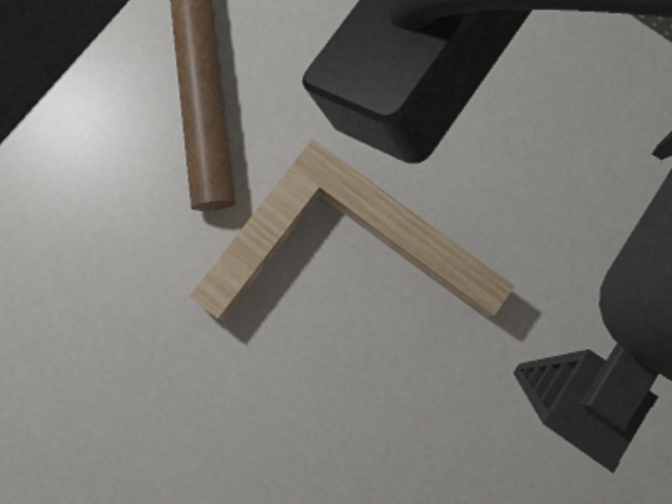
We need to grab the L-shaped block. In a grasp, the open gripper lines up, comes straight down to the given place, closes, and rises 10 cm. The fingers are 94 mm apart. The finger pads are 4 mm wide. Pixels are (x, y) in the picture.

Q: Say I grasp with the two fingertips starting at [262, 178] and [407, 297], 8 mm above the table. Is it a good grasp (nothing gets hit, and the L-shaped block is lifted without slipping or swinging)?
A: Yes.
